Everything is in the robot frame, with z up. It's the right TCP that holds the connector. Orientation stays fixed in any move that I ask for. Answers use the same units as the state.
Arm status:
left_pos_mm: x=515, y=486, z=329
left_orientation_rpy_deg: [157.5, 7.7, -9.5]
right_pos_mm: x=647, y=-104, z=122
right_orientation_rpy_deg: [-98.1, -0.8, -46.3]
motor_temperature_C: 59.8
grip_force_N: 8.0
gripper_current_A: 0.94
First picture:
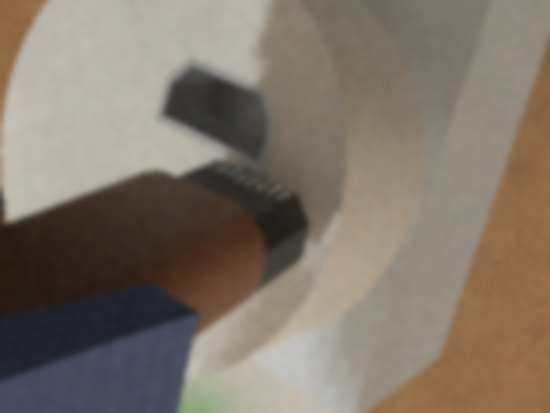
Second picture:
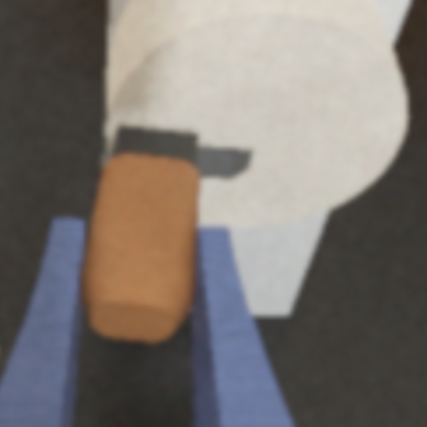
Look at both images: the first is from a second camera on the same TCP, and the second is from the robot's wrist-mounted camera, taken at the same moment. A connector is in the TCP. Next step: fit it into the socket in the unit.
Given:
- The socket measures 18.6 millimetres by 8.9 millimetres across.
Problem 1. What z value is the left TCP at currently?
329
